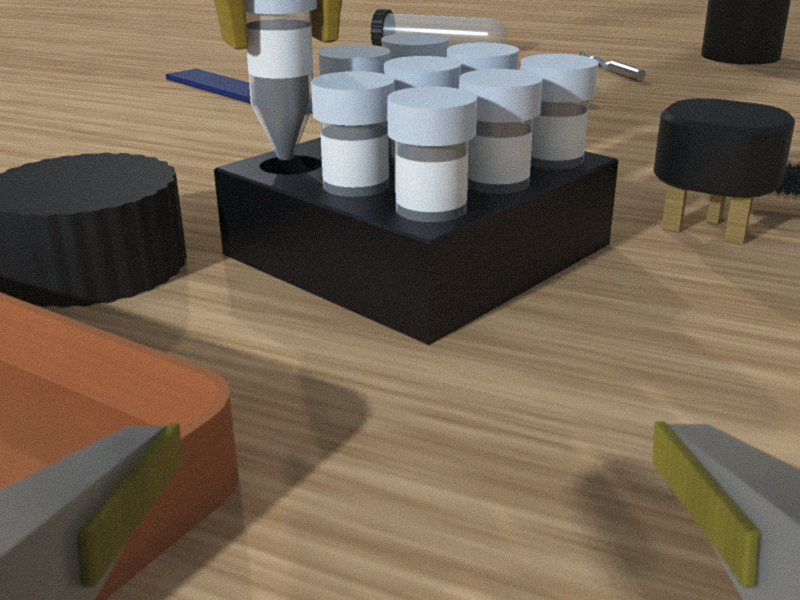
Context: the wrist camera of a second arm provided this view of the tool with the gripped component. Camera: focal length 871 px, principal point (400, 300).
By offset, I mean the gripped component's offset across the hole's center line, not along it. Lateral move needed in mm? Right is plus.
1.5 mm

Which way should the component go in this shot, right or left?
It should go right.

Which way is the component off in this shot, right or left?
It's off to the left.
